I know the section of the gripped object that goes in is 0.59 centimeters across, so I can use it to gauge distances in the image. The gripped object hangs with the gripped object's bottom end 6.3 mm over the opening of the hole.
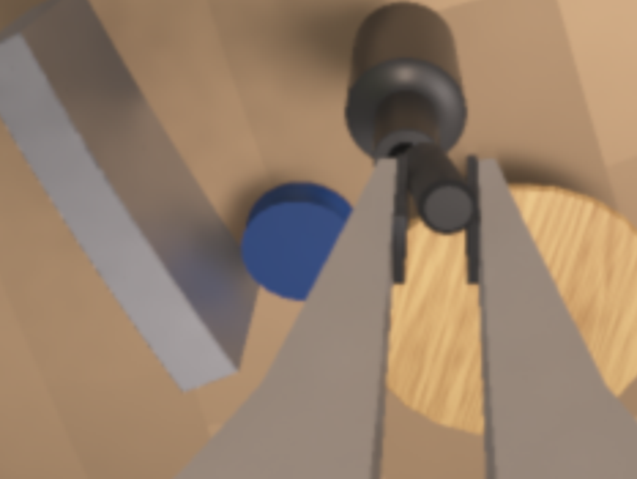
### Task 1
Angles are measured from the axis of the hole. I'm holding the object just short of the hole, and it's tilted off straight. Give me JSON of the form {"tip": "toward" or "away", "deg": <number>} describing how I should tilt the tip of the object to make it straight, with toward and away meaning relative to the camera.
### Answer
{"tip": "toward", "deg": 13}
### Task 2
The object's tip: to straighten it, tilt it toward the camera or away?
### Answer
Toward, by 13°.
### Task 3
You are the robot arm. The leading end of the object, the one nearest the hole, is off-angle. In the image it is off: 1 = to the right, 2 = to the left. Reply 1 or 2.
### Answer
2
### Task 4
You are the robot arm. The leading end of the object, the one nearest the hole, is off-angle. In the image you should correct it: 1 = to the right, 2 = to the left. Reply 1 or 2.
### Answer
1
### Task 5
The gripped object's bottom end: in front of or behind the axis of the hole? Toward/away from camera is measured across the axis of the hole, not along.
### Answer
in front
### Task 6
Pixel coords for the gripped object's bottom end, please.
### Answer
(416, 146)
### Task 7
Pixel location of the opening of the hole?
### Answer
(407, 160)
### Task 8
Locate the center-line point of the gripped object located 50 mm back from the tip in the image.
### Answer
(435, 183)
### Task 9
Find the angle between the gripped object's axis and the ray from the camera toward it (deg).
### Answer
8°
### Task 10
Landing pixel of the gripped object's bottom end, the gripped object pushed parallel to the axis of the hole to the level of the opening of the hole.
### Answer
(415, 136)
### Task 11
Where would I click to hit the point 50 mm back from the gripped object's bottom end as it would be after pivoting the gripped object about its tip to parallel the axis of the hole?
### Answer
(421, 248)
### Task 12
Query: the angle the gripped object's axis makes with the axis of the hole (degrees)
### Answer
14°
